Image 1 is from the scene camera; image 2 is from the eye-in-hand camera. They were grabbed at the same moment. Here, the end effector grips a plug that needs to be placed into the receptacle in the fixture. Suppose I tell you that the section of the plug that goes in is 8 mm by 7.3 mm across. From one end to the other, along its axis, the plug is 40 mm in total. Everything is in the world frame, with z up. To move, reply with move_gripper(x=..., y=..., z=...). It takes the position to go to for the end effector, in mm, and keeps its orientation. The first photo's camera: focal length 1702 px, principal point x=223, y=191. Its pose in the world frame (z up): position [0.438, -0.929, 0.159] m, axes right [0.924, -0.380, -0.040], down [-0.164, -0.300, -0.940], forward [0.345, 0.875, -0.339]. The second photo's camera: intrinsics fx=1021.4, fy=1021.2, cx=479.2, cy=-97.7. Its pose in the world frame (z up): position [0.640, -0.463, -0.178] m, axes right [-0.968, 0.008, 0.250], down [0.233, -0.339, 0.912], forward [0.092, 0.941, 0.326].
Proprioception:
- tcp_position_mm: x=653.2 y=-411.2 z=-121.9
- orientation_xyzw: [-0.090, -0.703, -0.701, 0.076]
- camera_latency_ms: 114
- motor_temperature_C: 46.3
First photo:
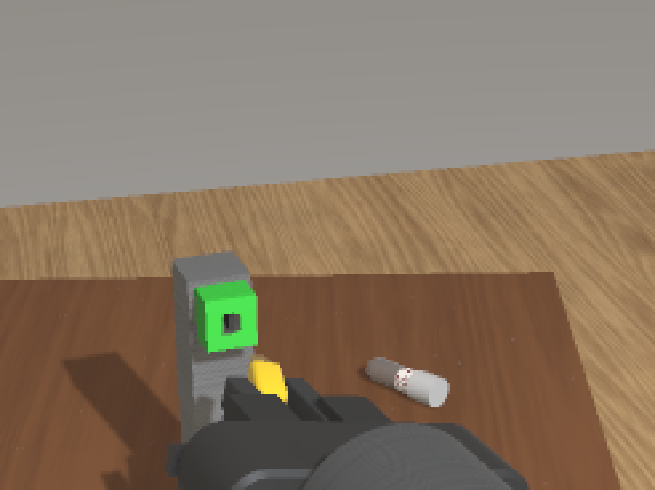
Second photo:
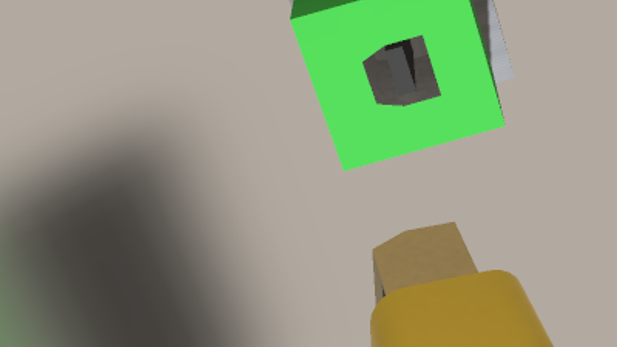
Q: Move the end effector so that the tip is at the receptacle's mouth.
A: move_gripper(x=657.9, y=-373.6, z=-120.9)
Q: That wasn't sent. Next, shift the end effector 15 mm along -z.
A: move_gripper(x=653.2, y=-411.2, z=-136.9)
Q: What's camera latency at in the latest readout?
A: 114 ms
